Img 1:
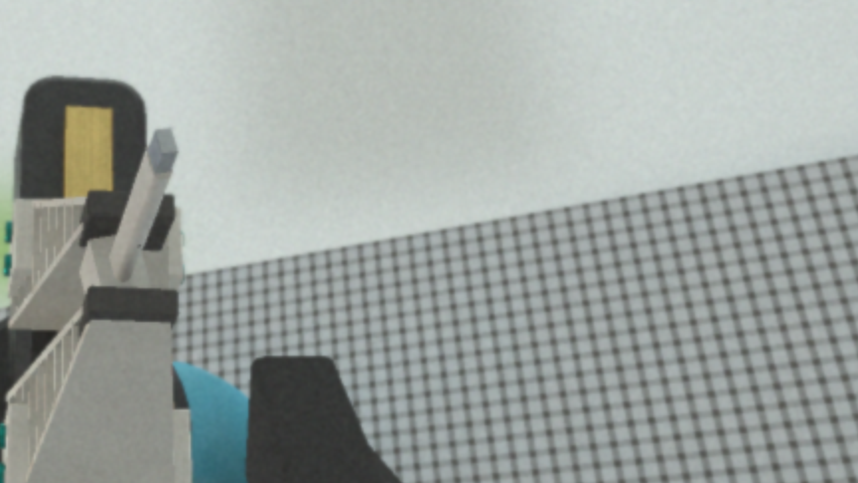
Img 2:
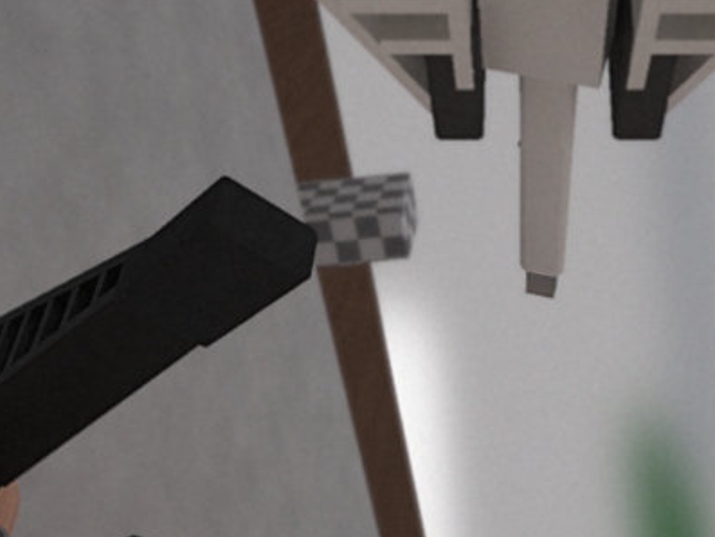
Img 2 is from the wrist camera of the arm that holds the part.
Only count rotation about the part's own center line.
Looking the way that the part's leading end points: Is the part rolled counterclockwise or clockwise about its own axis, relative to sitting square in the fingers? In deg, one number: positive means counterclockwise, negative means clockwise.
-13
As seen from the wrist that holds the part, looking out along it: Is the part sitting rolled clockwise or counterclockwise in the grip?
Clockwise
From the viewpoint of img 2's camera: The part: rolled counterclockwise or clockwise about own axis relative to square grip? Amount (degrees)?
13° clockwise
